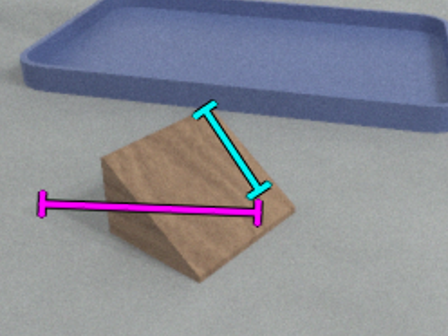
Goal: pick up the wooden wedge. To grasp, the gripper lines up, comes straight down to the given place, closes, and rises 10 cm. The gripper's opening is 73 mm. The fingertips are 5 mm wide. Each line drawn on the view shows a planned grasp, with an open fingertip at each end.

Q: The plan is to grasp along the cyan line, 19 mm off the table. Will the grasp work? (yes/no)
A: no
